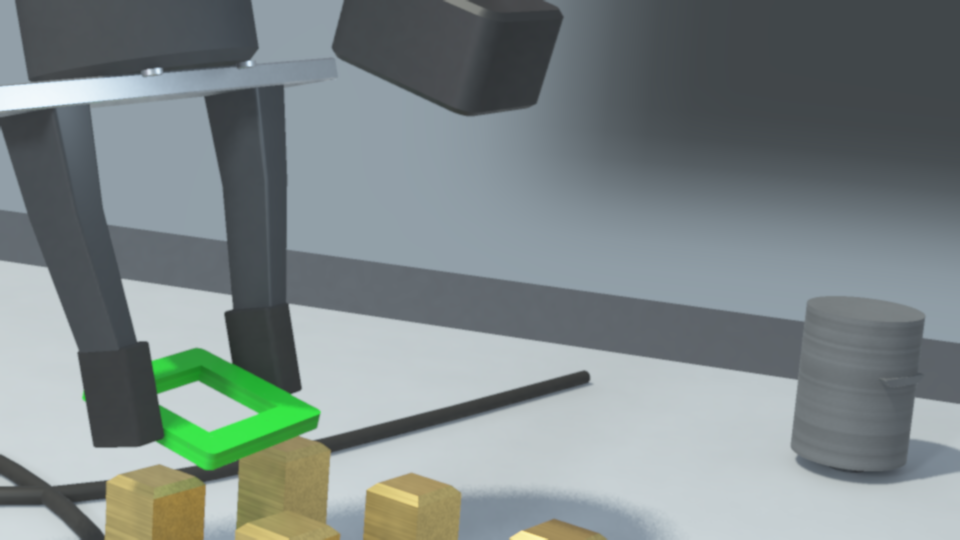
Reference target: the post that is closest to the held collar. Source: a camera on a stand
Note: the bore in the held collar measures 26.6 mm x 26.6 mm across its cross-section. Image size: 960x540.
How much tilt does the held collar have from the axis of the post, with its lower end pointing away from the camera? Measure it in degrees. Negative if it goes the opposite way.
10
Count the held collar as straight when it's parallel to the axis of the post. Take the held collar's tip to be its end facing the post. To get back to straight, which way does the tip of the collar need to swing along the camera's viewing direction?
Toward the camera
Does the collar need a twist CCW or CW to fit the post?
It needs a 6° twist CW.
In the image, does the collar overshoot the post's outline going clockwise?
No.
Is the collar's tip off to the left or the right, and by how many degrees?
The left, 8°
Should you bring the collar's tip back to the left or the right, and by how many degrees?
The right, 8°
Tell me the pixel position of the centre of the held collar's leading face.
(201, 413)
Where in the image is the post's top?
(156, 475)
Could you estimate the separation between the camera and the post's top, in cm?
43.5 cm
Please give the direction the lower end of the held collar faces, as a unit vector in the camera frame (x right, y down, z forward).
[-0.23, 0.92, 0.33]
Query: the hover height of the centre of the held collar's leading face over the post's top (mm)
16.7 mm
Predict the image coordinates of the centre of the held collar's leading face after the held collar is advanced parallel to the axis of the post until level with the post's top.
(198, 477)
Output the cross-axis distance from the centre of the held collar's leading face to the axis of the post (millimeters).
10.5 mm
